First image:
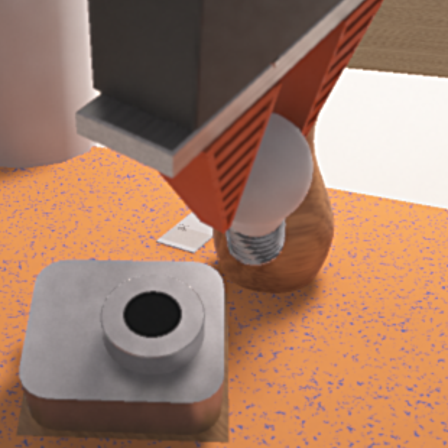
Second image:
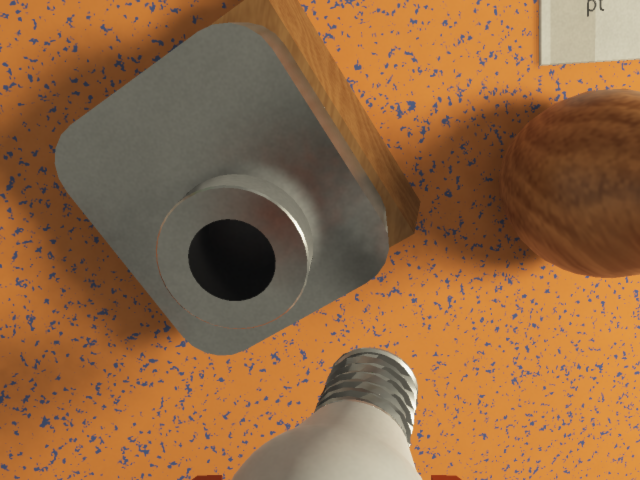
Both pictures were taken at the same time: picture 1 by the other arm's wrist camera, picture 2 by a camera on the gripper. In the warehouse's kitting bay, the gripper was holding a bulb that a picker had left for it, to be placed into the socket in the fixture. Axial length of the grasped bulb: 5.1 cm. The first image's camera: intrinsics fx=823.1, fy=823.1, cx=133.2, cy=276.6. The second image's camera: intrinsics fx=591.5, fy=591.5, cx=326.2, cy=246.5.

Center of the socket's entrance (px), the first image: [152, 313]
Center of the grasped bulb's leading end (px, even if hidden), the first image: [255, 242]
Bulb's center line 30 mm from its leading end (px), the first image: [254, 182]
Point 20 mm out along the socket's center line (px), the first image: [150, 271]
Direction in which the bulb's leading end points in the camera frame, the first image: [0.14, 0.50, 0.86]
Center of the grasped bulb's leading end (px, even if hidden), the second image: [374, 384]
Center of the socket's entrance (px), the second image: [231, 261]
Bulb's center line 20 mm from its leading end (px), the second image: [351, 458]
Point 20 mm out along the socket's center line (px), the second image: [207, 305]
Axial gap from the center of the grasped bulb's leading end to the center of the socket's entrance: 16.2 mm
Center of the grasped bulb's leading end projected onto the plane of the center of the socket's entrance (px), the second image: [373, 340]
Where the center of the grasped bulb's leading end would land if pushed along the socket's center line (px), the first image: [252, 277]
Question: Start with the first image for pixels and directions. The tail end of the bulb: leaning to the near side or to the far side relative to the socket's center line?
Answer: Near side
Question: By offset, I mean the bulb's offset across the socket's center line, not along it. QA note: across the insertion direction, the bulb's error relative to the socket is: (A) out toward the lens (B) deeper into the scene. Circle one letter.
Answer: B
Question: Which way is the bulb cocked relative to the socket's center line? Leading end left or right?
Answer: Right
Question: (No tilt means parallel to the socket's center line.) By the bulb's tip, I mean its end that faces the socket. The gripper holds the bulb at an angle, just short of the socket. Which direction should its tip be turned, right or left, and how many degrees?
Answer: Left, 4.4 degrees
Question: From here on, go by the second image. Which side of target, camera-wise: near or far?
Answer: Far.
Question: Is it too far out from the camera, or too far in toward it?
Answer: Too far out from the camera, 10.7 mm.
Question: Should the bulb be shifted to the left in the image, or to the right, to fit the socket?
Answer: It should be shifted to the left.
